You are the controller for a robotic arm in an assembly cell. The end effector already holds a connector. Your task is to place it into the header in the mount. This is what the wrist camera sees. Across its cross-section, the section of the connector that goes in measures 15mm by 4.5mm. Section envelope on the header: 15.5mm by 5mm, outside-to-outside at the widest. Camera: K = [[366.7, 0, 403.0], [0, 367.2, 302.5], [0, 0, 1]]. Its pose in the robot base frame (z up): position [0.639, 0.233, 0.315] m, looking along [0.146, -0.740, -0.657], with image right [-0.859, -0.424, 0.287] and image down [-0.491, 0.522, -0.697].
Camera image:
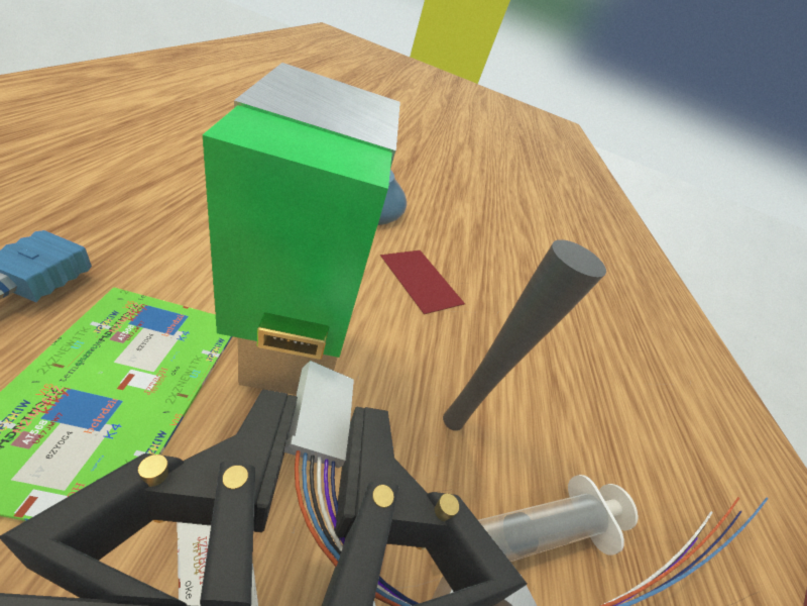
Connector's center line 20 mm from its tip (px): [319, 437]

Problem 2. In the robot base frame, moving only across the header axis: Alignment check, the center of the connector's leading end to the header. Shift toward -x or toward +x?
+x

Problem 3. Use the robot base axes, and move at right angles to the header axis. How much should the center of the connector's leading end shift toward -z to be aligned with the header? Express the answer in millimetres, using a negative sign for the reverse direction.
-2.9
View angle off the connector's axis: 55°

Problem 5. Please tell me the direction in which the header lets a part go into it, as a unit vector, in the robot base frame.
[0.43, -0.90, 0.00]

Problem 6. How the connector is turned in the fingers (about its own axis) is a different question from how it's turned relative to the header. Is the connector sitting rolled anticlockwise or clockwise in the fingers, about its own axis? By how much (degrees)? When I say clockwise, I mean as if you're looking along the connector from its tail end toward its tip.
Clockwise, 23°
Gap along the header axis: 5.3 mm

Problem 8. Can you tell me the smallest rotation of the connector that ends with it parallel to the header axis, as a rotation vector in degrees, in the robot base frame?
[0, 0, -2]
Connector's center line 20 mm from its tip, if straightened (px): [315, 437]

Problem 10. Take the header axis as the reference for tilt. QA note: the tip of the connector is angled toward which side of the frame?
Left

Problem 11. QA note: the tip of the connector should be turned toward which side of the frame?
Right

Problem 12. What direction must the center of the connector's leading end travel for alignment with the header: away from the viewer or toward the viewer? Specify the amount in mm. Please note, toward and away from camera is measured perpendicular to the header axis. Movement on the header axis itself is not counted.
Toward, 2.5 mm

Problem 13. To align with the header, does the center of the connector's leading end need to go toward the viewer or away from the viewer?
Toward
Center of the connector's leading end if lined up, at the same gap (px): [286, 359]
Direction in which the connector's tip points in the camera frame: [-0.02, -0.69, 0.72]

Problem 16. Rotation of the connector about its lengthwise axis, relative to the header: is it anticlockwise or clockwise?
Clockwise
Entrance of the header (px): [290, 345]
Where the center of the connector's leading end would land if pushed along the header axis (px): [331, 359]

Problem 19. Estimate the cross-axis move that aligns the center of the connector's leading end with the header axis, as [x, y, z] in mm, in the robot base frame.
[11.4, 5.4, 2.9]
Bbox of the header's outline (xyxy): [263, 334, 317, 355]
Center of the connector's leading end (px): [328, 373]
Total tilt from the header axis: 2°
